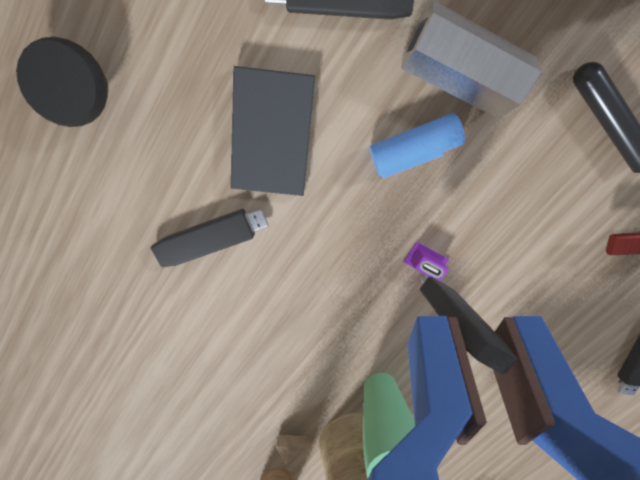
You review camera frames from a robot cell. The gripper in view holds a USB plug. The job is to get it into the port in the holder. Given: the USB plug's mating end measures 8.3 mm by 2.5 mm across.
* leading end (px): (430, 281)
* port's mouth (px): (431, 269)
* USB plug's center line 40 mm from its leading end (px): (482, 343)
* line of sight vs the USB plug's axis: 31 degrees
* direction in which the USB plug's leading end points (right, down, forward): [-0.06, -0.31, 0.95]
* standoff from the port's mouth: 14 mm
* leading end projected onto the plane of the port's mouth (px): (420, 265)
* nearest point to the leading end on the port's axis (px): (442, 286)
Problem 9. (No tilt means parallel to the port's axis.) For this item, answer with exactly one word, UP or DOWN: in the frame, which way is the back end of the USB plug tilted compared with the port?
UP
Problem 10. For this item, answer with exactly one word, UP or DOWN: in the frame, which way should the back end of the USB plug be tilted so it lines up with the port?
DOWN
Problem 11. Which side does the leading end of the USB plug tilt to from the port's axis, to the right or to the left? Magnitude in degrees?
left, 3 degrees
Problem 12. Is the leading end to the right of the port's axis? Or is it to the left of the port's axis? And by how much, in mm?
left, 5 mm
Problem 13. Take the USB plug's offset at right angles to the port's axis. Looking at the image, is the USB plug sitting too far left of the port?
Yes
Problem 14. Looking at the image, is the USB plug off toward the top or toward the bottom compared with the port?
It's off toward the top of the image.
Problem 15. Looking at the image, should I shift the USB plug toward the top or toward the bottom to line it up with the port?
Shift it toward the bottom of the image.
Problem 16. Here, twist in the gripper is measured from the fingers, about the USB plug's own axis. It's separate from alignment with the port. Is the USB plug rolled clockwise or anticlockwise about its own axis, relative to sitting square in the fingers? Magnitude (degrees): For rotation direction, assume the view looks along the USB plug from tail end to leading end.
clockwise, 31 degrees
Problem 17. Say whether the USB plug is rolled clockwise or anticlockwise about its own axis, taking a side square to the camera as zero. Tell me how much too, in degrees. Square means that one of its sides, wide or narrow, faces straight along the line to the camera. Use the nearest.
anticlockwise, 17 degrees
